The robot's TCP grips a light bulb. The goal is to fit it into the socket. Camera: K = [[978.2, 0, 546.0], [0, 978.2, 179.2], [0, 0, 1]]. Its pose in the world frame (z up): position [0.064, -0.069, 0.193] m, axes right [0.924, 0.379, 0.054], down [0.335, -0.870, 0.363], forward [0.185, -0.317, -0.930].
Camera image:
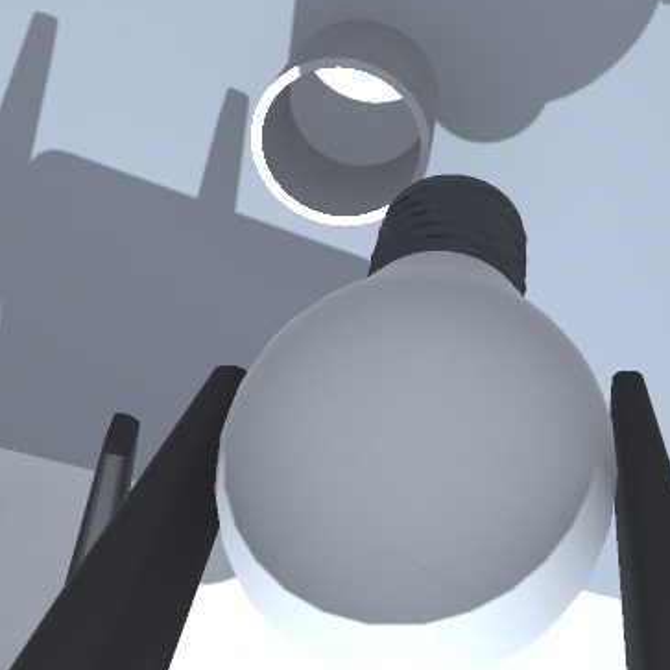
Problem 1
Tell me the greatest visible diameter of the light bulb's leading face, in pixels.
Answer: 134 px
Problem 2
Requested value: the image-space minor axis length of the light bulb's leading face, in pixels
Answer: 113 px
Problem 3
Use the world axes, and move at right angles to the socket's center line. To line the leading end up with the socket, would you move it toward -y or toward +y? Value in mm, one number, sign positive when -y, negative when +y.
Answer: -7
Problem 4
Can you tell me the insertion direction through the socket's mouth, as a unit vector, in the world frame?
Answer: [0.00, 0.00, -1.00]
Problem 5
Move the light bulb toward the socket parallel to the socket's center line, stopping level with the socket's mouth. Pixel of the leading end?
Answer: [454, 224]
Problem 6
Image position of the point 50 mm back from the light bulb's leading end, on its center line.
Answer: [426, 432]
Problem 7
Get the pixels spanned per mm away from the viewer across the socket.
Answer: 5.4
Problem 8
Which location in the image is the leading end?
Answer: [454, 234]
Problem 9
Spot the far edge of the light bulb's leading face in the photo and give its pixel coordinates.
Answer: [439, 288]
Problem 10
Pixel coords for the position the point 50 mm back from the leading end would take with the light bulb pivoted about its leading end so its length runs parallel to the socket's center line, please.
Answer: [441, 395]
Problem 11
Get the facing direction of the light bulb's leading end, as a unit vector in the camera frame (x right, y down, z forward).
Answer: [-0.01, -0.47, 0.88]
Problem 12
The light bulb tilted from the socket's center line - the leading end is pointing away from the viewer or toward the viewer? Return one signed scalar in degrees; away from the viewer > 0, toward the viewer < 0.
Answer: -7
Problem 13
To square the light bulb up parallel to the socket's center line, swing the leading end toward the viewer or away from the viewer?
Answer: away
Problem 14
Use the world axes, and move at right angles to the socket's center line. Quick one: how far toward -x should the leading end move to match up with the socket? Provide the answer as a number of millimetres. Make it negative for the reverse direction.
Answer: +24
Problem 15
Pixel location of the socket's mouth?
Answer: [341, 144]
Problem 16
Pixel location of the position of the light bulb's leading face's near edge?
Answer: [469, 177]
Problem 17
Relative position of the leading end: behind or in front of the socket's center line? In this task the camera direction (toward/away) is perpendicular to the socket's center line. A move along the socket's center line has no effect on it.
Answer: behind
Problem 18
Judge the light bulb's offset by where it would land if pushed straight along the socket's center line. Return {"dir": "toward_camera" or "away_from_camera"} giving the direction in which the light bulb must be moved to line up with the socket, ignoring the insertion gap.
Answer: {"dir": "toward_camera"}
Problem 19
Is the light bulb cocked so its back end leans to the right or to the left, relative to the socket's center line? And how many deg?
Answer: left, 1°
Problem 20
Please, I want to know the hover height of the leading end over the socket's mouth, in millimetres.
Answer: 4 mm
